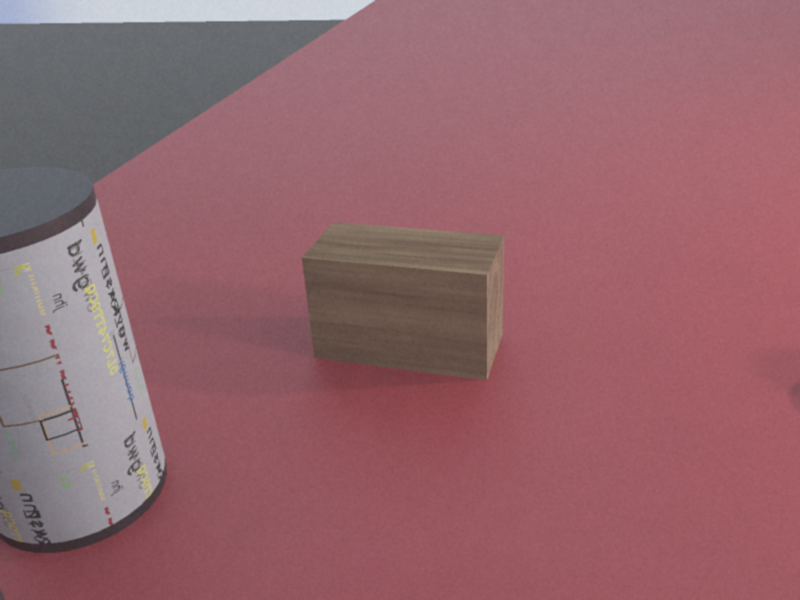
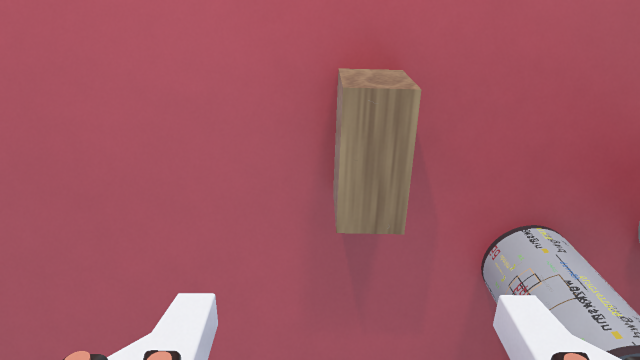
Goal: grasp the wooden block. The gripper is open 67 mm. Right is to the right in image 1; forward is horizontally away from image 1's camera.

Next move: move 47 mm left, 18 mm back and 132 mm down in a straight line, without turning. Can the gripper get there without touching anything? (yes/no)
yes
